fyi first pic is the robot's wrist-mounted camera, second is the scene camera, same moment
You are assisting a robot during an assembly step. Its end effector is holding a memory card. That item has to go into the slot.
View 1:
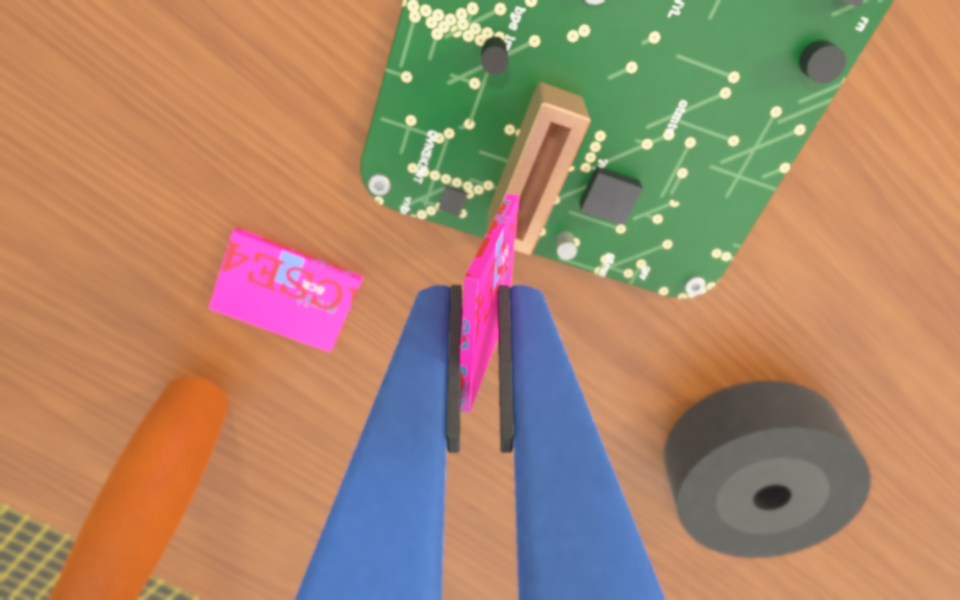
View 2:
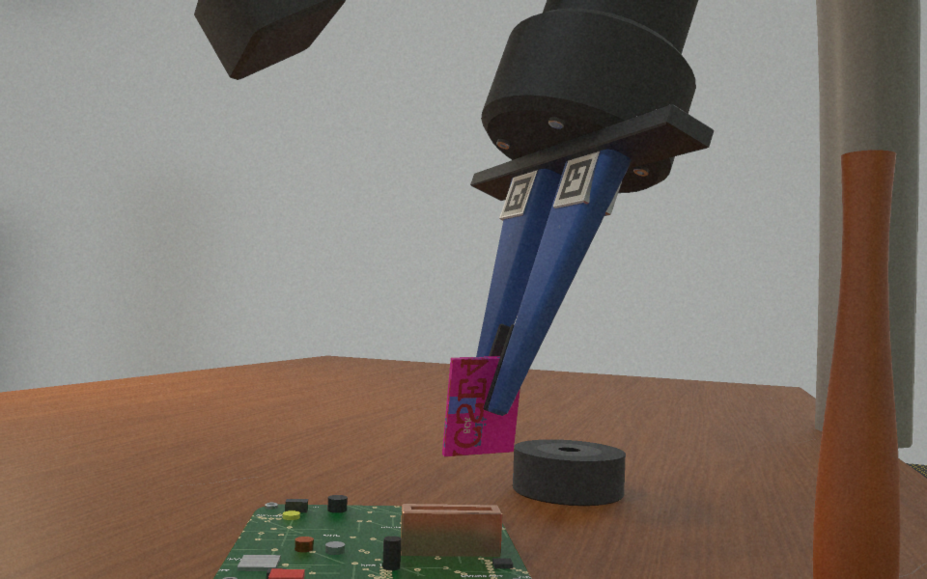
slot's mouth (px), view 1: (536, 184)
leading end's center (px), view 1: (507, 254)
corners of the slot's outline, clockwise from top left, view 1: (550, 121), (571, 128), (523, 241), (503, 235)
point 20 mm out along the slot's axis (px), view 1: (541, 229)
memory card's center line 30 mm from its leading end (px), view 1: (470, 342)
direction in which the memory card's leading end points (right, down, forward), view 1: [0.22, -0.49, 0.84]
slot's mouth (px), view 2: (451, 508)
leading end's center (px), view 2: (478, 453)
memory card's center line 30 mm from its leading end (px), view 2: (487, 363)
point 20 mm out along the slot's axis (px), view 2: (454, 446)
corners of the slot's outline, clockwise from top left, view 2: (410, 505), (490, 507), (492, 510), (411, 509)
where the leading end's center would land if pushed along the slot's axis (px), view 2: (475, 511)
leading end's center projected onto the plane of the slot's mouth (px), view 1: (506, 210)

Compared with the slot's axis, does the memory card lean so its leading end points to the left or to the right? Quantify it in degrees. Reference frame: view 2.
left, 3°

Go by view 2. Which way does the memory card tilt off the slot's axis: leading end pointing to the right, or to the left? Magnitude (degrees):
left, 3°

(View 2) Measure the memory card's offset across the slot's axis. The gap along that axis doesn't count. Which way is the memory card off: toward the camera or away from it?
Toward the camera, 3 mm.

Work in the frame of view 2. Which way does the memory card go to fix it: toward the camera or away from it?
Away from the camera, 3 mm.

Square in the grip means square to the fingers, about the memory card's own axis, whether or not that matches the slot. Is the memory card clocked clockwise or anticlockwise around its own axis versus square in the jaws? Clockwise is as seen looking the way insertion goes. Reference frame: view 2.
clockwise

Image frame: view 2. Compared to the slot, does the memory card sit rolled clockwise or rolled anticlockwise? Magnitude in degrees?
anticlockwise, 16°

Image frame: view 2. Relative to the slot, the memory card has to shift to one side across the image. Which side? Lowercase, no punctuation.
left

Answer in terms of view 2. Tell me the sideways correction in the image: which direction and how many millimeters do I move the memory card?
Left, 8 mm

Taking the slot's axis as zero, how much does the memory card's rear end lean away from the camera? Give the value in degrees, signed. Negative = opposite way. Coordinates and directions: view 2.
-12

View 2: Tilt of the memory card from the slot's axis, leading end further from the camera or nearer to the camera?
further

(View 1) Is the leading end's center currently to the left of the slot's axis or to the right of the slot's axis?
left

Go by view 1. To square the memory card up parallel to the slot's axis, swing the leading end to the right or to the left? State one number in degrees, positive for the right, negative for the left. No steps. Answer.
-12
